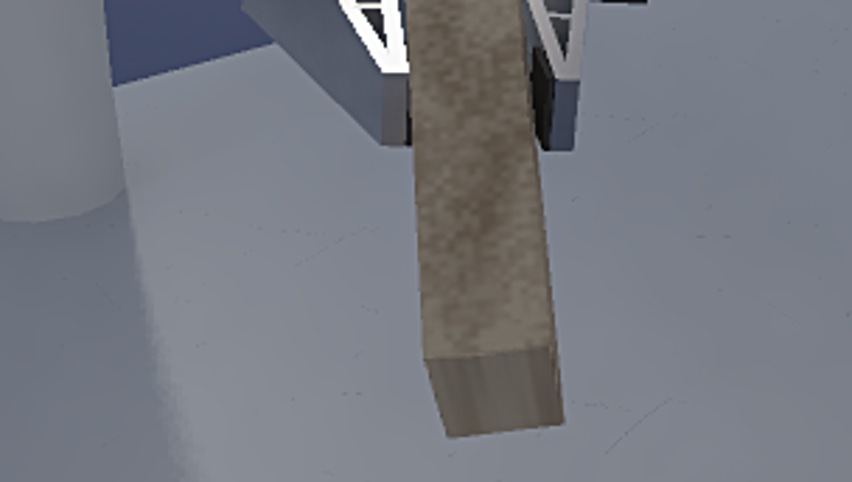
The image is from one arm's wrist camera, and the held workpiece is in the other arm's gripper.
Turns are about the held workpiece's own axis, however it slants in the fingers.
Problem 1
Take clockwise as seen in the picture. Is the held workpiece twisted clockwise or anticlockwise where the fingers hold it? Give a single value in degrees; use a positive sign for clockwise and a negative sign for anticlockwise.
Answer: -14
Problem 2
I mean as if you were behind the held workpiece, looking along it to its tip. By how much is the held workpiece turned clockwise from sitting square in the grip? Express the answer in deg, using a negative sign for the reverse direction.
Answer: 14
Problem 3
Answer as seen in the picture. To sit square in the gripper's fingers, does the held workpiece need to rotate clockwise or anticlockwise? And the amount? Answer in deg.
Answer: 14° clockwise
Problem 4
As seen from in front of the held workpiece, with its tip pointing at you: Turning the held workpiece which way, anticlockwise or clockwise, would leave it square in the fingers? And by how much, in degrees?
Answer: 14° clockwise
